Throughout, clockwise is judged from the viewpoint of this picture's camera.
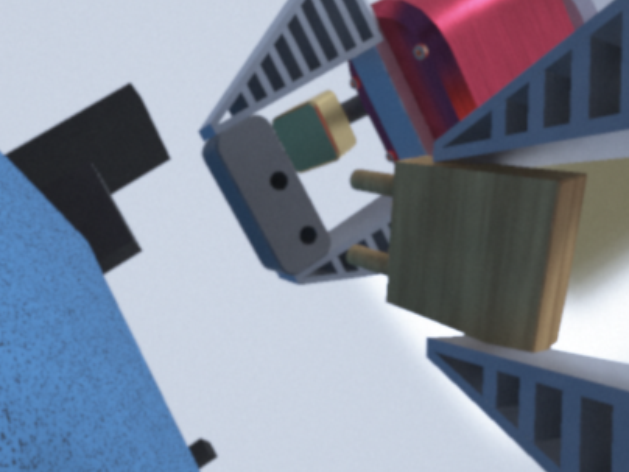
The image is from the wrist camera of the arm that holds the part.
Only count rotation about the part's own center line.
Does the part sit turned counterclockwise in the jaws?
Yes
